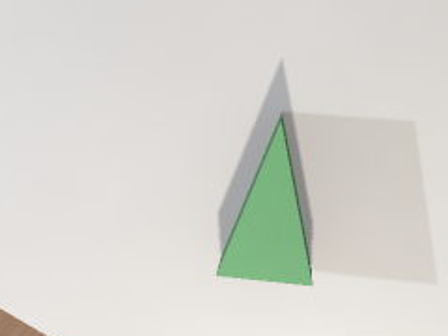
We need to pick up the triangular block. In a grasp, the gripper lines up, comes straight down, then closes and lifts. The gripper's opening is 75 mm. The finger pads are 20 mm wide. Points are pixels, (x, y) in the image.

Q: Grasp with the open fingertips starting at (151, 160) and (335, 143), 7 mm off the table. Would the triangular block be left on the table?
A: No
